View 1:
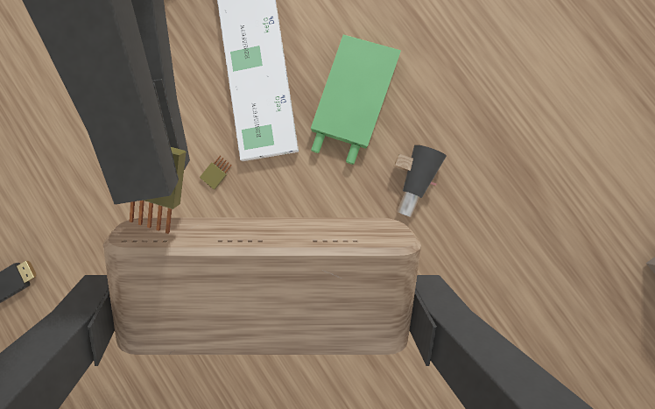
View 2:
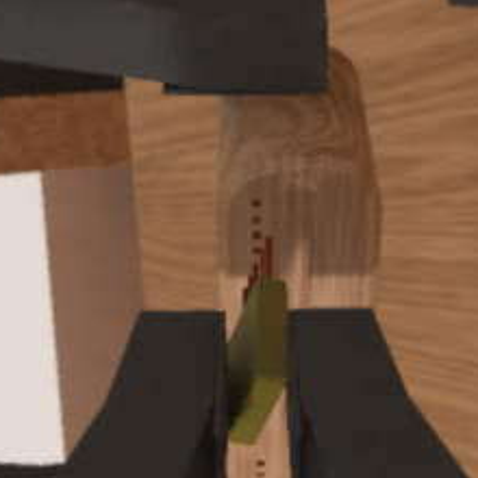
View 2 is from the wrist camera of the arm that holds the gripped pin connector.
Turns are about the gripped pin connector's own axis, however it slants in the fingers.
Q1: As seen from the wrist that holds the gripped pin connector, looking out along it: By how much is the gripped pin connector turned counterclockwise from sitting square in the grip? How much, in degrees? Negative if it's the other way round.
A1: -17
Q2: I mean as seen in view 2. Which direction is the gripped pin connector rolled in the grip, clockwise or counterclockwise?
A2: clockwise
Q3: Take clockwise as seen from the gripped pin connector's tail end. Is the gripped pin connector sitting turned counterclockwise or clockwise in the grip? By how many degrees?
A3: 17 degrees clockwise
